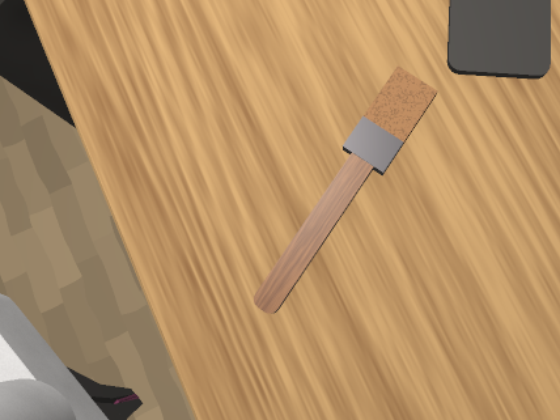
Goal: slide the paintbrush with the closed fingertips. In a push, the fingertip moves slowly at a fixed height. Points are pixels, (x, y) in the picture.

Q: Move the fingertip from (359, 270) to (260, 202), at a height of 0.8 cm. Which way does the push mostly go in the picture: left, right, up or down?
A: left

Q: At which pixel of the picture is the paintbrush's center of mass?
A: (353, 174)

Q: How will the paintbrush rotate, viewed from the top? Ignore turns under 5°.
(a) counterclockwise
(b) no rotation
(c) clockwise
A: c
